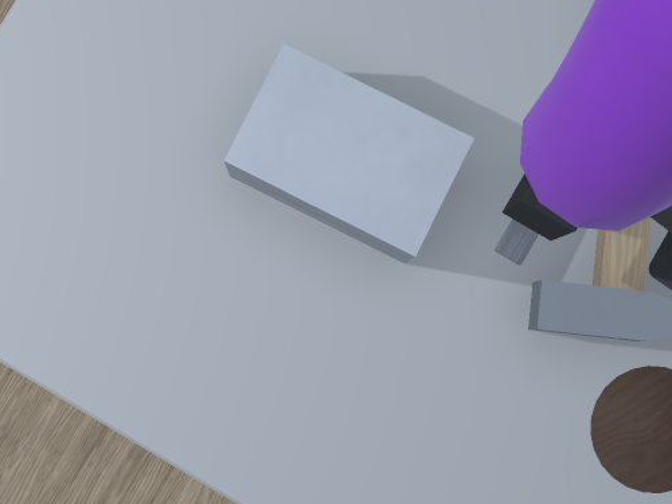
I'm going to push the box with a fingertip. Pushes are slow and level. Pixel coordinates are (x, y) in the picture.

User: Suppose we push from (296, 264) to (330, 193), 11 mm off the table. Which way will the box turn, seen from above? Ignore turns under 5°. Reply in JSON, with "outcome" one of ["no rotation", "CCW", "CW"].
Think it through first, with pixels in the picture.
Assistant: In the picture, it goes mostly up.
The center of mass is at (346, 158). Projected to the push's height, it's at (345, 163).
The push's line passes through the center of mass.
Pushing up, through the center of mass, slides it with almost no turn.
Answer: {"outcome": "no rotation"}
